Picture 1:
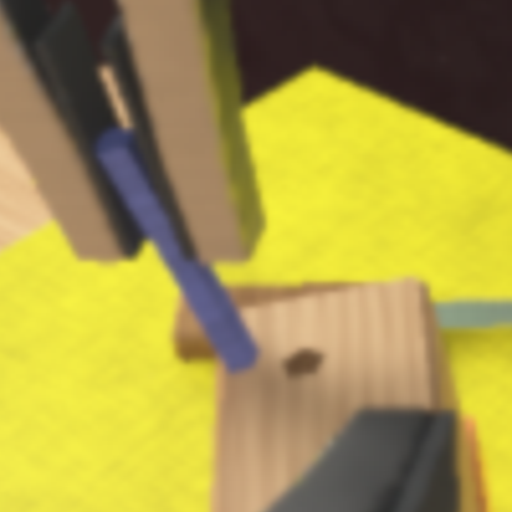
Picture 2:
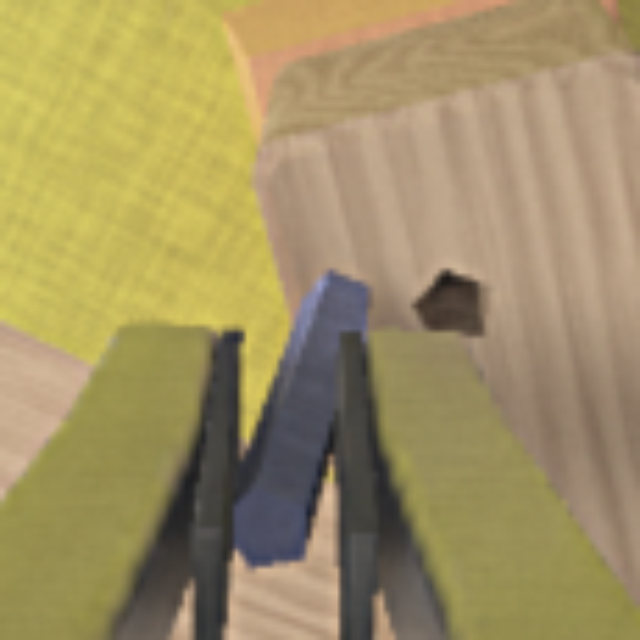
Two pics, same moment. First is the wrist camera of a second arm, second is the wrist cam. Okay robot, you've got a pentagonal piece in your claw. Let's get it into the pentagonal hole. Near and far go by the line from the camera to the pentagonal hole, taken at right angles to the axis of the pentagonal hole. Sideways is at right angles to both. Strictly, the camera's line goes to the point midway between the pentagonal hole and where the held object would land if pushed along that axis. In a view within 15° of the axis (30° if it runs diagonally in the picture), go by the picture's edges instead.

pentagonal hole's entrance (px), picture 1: (303, 362)
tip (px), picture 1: (241, 359)
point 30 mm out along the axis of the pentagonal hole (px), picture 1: (252, 227)
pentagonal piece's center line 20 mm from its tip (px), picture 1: (193, 276)
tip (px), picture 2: (338, 303)
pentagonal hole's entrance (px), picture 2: (454, 308)
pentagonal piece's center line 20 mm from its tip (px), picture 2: (313, 382)
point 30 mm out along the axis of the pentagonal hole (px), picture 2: (471, 424)
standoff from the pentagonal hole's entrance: 0.0005 m
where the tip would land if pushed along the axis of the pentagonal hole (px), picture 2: (339, 302)
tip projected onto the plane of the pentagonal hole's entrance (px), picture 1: (242, 361)

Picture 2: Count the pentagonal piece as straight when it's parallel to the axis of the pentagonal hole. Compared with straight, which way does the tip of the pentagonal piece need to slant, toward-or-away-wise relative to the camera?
Away from the camera

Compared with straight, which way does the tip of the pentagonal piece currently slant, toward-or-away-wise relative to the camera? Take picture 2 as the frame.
Toward the camera

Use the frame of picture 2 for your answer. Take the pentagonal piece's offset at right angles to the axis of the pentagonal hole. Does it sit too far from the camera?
No.

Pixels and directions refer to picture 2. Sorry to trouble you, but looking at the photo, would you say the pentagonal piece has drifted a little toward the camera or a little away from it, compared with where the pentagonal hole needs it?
toward

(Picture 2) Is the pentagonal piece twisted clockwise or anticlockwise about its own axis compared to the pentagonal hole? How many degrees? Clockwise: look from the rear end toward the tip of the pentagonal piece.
0 degrees

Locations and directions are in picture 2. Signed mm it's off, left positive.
11.5 mm

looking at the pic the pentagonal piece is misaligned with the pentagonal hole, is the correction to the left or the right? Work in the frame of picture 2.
to the right

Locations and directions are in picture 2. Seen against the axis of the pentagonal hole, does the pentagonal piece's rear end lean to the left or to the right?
left
